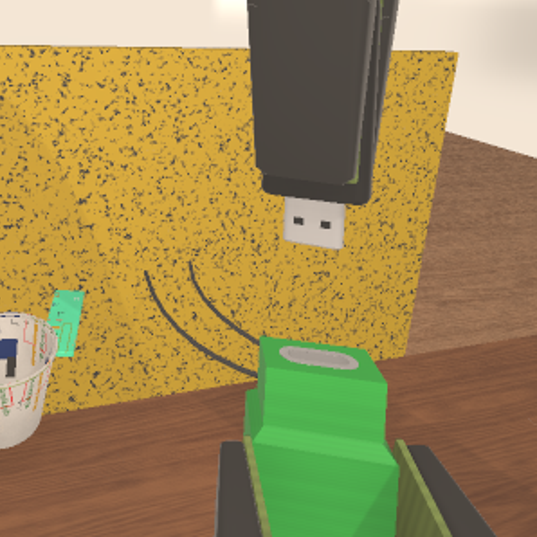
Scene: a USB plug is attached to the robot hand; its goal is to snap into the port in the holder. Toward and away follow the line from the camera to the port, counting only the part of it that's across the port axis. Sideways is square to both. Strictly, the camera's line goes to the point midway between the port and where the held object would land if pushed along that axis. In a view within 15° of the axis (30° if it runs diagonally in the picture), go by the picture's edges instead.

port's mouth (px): [318, 357]
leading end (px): [312, 244]
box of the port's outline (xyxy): [287, 350, 349, 365]
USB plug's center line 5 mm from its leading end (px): [313, 209]
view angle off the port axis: 66°
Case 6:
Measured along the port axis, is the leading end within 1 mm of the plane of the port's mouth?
no
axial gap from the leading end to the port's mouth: 16 mm
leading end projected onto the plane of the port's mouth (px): [305, 354]
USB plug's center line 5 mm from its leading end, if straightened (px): [314, 209]
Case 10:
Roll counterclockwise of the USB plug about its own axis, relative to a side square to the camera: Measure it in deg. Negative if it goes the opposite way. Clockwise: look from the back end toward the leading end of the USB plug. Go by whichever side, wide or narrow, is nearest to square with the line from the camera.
-9
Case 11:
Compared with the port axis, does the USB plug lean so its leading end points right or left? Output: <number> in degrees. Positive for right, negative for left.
0
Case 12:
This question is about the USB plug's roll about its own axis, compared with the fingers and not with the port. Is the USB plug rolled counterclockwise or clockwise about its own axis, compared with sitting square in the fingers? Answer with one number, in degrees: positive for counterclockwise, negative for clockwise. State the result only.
5
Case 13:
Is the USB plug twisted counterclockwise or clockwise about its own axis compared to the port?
clockwise
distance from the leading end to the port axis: 2 mm
